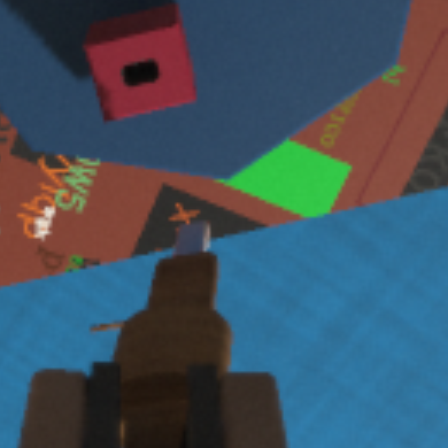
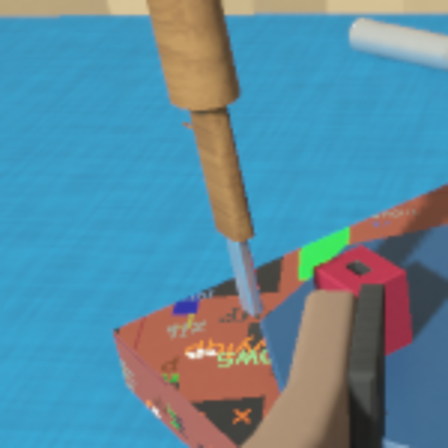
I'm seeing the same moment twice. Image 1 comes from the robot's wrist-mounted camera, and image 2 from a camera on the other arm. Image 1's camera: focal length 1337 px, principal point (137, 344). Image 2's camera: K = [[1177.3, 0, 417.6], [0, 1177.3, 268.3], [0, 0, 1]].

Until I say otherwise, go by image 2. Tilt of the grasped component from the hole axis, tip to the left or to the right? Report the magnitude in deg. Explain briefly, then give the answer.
Tip at (252, 309)
30 mm back along its center line: (209, 115)
If it were straight, that would be at (219, 119)
The difference has a component of 9.7 px to the left
At about 7.67 px/mm, that's 9.7 / 7.67 = 1.3 mm
Its back end leans asin(1.3 / 30) = 2° that way, so its tip points to the right
Answer: right, 2°
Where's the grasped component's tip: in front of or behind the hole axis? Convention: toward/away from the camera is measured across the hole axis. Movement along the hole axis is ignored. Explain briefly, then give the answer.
Image 2: tip at (252, 309), hole at (358, 267)
Image 1: tip at (194, 230), hole at (140, 73)
Let g be the gap along the axis, d the offset away from image 2's camera, and s the offset to the right in image 2
s ≈ -16.4 mm
In image 2 it looks -4.2 mm out along the axis: 0.86 g + 0.52 d + 0.03 s = -4.2
In image 1 it looks 8.7 mm across the axis (right is positive): -0.99 d + 0.16 s = 8.7
Solving: g = 2.6 mm, d = -11.4 mm
Answer: in front
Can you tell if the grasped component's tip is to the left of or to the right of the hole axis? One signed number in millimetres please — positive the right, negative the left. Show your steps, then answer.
Tip at (252, 309), hole at (358, 267)
Gap along the axis ≈ 2.6 mm
Pushed straight in, it lands at (255, 324)
Its miss has a component of 109.8 px to the left
Scale that way ≈ 6.69 px/mm
Offset = 109.8 / 6.69 = 16.4 mm
Answer: -16.4
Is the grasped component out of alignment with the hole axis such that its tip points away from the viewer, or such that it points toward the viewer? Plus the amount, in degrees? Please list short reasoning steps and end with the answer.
Tip at (252, 309)
30 mm back along its center line: (209, 115)
If it were straight, that would be at (219, 119)
The difference has a component of 5.9 px away from the viewer
At about 3.03 px/mm, that's 5.9 / 3.03 = 1.9 mm
Its back end leans asin(1.9 / 30) = 4° that way, so its tip points toward the viewer
Answer: toward, 4°
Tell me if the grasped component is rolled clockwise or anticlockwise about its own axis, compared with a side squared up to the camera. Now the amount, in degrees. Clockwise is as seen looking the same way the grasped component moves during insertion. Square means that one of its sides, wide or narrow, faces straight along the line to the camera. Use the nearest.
Hard to tell from this view: probably between 0° and 53° anticlockwise. I'd look again from closer, or from another side.
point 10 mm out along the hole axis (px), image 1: (138, 92)
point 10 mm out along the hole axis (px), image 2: (351, 211)
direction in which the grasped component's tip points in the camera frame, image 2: [0.13, 0.87, 0.47]
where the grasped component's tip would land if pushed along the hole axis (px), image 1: (193, 223)
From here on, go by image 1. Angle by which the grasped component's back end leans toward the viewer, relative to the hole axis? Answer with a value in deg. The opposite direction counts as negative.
-1
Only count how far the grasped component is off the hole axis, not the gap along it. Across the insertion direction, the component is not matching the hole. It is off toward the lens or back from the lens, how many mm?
Back from the lens, 18.8 mm.
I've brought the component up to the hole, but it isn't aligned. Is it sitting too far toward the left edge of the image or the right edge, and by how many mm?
The right edge, 6.9 mm
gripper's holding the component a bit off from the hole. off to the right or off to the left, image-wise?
to the right
